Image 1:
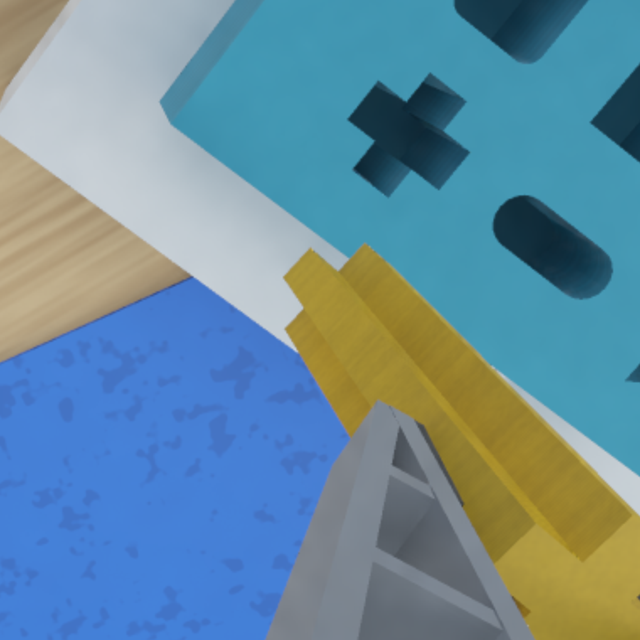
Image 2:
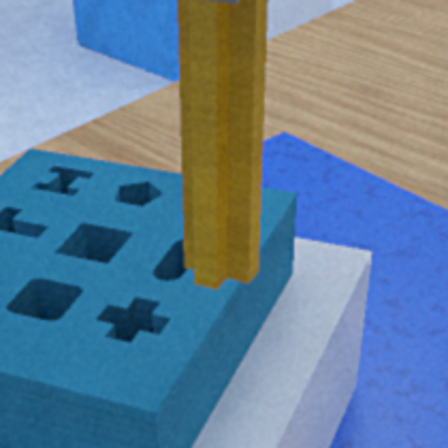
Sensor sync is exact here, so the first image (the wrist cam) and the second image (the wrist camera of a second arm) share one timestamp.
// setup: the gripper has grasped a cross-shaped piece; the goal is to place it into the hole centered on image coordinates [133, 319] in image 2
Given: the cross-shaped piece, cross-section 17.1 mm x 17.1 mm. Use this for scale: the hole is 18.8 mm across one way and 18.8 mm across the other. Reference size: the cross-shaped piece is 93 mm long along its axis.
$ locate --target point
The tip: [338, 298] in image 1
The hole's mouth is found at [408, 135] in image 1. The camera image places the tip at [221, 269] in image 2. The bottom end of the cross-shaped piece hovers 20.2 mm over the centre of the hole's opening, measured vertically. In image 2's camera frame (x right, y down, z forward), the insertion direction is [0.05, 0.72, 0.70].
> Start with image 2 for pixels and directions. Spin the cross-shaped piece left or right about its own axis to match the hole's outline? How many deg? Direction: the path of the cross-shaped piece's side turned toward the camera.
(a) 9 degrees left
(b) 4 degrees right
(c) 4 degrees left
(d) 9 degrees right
b
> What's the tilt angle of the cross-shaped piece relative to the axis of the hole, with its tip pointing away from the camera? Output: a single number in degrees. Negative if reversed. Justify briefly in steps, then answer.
If it were straight, the cross-shaped piece would be seen about 56° from end-on
It's seen about 58° from end-on
Its rear end leans 58 - 56 = 2° away from the camera, so its tip points toward the camera
So: -2
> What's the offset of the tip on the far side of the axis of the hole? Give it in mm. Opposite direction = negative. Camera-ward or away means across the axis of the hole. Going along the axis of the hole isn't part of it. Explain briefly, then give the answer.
Image 2: tip at [221, 269], hole at [133, 319]
Image 1: tip at [338, 298], hole at [408, 135]
Let g be the gap along the axis, d the offset away from image 2's camera, and s the offset to the right in image 2
s ≈ 23.1 mm
In image 2 it looks 9.8 mm out along the axis: 0.8 g + 0.6 d - 0.04 s = 9.8
In image 1 it looks 4.5 mm out along the axis: 0.27 g + 0.91 d + 0.32 s = 4.5
Solving: g = 20.3 mm, d = -9.2 mm
So: -9.2
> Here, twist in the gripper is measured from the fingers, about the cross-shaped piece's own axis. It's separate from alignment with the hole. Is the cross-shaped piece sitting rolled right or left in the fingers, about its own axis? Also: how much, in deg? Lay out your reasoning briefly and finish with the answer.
Across its tip, its midline runs from [189, 262] to [253, 277]
Square in the fingers, that would run from [187, 265] to [255, 274]
So it's rolled about 11° left
So: 11 degrees left
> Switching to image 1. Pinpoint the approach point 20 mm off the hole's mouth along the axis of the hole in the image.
[441, 155]
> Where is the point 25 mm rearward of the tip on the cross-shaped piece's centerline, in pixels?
[380, 352]
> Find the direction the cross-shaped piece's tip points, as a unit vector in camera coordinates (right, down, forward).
[-0.03, -0.32, 0.95]
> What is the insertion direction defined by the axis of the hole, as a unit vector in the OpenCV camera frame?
[0.01, -0.29, 0.96]
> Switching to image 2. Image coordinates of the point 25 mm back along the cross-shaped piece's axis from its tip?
[221, 173]
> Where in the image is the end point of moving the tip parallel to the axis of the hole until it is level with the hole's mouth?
[222, 335]
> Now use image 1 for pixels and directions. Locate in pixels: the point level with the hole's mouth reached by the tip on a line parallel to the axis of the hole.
[315, 266]
